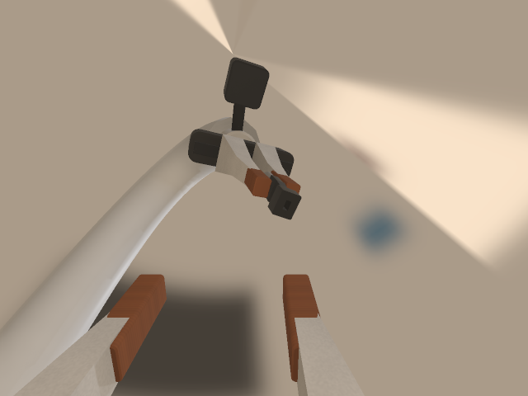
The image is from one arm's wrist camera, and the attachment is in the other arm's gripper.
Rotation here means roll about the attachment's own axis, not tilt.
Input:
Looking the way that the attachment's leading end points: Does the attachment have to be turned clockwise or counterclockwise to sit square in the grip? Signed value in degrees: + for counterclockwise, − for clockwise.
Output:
-9
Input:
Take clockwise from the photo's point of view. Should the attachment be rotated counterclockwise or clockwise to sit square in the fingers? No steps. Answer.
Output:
Counterclockwise
